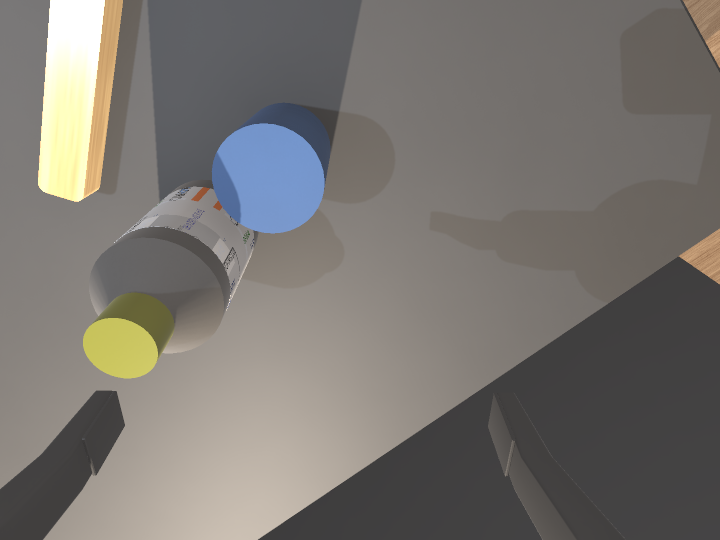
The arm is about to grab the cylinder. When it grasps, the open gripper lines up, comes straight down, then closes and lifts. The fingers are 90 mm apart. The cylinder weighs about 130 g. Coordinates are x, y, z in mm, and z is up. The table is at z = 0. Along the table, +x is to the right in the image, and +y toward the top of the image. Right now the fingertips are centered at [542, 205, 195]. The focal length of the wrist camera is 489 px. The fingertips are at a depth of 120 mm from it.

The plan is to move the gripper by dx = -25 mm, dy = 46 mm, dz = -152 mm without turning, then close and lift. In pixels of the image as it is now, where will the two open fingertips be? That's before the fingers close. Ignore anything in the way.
[182, 114] and [370, 118]

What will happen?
It slips out as the fingers close.

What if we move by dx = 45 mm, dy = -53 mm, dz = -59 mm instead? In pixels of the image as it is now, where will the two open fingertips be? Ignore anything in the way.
[325, 408] and [549, 409]

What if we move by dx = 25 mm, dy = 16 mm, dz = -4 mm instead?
[221, 341] and [597, 344]

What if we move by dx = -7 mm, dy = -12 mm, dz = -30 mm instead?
[149, 370] and [440, 372]

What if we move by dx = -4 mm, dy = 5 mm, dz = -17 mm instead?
[131, 349] and [463, 351]

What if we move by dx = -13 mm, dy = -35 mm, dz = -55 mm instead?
[167, 379] and [408, 381]

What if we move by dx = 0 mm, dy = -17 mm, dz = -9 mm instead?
[149, 433] and [475, 434]

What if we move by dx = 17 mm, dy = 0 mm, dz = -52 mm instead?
[238, 301] and [502, 303]
